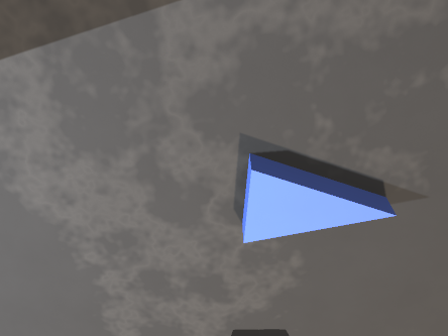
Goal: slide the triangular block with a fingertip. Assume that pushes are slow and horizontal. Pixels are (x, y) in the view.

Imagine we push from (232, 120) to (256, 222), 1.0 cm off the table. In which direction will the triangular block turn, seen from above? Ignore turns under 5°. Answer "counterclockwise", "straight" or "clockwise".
counterclockwise
